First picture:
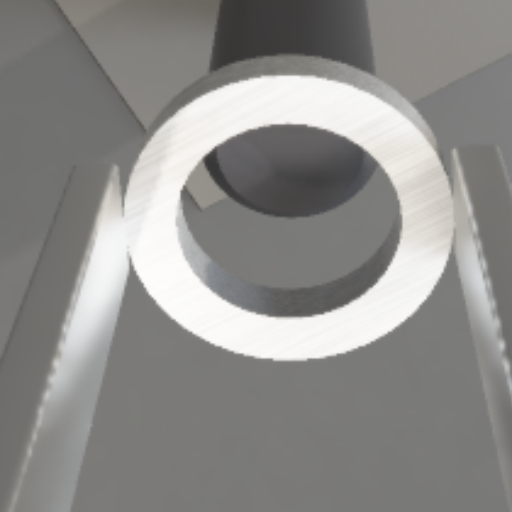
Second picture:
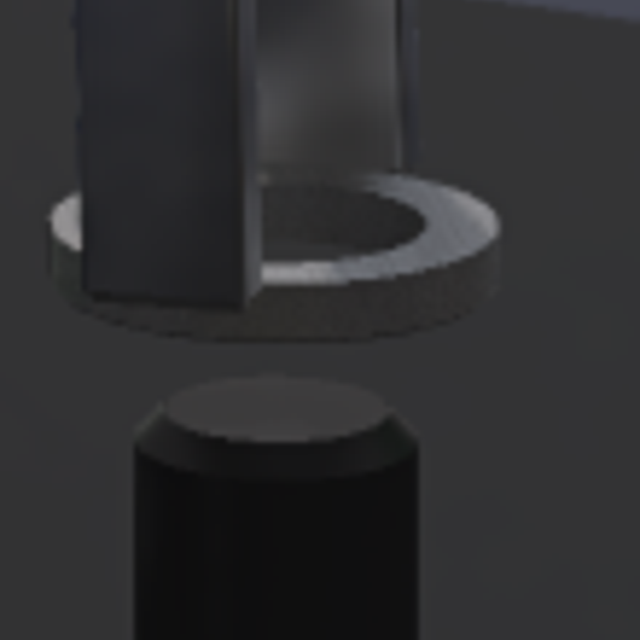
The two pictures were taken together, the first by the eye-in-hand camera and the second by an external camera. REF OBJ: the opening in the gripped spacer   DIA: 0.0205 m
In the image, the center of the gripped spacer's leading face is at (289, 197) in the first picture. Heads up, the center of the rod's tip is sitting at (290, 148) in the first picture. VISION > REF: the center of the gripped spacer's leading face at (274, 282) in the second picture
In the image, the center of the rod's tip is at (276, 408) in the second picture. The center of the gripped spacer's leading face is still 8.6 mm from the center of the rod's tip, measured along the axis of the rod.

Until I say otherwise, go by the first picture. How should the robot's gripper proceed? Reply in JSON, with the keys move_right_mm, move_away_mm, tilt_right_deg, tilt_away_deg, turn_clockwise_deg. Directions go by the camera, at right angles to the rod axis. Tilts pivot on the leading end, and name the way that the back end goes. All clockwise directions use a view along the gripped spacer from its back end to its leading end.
{"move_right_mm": 0.0, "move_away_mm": 0.1, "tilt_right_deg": 0, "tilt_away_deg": 0, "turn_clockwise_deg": 0}
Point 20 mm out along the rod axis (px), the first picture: (287, 277)
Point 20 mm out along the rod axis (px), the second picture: (275, 115)
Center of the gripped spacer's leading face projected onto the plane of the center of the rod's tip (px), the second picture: (274, 408)
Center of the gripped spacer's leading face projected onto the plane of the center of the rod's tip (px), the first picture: (290, 147)
